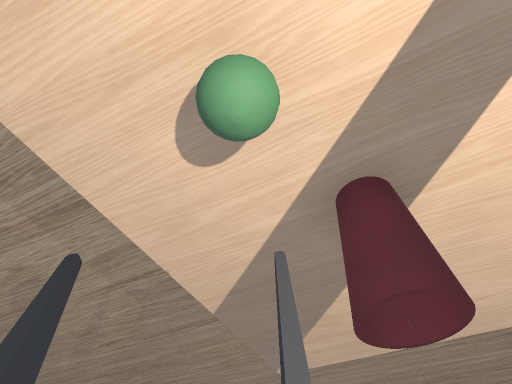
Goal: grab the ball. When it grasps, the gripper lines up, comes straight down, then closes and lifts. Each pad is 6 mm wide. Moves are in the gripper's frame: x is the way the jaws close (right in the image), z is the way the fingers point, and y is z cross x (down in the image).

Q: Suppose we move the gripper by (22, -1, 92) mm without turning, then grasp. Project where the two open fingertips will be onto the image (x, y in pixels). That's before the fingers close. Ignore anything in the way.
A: (177, 133) and (302, 132)

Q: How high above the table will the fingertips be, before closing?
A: 32 mm

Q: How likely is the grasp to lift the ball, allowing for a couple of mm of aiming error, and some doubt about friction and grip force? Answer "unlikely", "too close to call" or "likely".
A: unlikely

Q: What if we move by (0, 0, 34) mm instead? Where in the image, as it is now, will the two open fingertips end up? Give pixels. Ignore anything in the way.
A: (109, 198) and (270, 196)

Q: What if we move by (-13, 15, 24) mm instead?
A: (83, 236) and (242, 234)
